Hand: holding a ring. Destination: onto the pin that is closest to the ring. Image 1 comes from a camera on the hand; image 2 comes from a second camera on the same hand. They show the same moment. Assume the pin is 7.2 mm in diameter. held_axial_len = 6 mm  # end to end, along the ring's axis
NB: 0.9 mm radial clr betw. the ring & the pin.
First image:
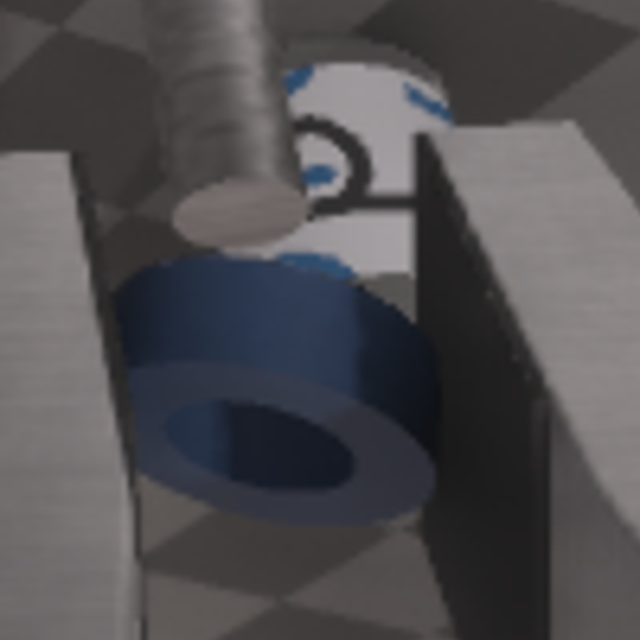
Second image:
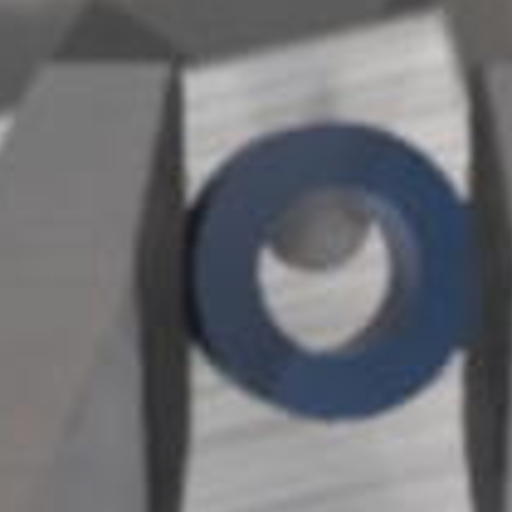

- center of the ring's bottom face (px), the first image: (273, 338)
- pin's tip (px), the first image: (241, 215)
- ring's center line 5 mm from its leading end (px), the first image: (260, 434)
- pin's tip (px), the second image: (314, 214)
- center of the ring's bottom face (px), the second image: (312, 267)
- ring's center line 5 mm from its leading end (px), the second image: (337, 269)
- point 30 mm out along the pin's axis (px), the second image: (312, 225)
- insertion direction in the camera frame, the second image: [0.00, 0.13, 0.99]
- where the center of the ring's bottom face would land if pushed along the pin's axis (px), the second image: (313, 261)
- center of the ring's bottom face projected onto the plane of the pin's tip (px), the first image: (245, 187)
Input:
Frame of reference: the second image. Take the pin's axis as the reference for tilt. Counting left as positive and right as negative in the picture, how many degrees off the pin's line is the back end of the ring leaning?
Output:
-16°
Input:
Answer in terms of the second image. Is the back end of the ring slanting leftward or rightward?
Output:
It slants rightward.
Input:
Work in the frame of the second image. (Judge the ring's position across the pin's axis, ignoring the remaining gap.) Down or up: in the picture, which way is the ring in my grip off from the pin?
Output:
down
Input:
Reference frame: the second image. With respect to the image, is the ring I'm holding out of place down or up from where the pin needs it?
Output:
down
